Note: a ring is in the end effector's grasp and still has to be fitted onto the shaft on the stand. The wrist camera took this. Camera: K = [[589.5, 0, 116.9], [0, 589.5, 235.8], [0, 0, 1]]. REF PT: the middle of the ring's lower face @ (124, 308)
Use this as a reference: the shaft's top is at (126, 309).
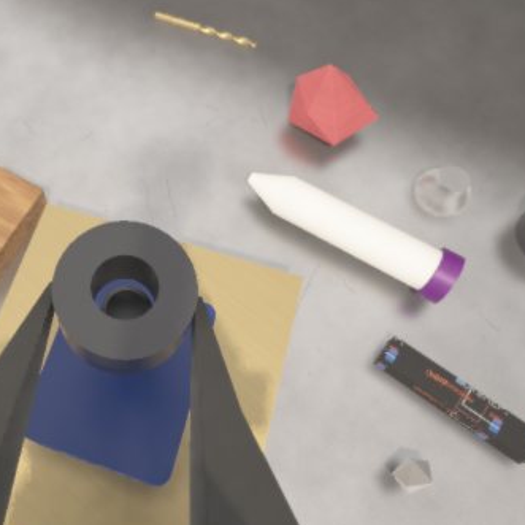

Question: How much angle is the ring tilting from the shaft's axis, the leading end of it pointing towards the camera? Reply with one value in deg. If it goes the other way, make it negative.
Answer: -1
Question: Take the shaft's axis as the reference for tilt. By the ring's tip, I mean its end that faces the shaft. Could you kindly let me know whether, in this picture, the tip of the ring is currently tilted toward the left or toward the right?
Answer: The tip is tilted toward the left.
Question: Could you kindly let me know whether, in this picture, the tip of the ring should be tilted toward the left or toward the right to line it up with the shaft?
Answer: The tip should be tilted toward the right.
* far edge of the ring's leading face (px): (118, 247)
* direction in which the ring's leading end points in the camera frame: [0.00, 0.41, 0.91]
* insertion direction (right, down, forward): [0.04, 0.41, 0.91]
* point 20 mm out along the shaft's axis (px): (124, 287)
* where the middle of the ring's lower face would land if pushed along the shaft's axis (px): (125, 314)
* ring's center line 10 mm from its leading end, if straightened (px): (123, 297)
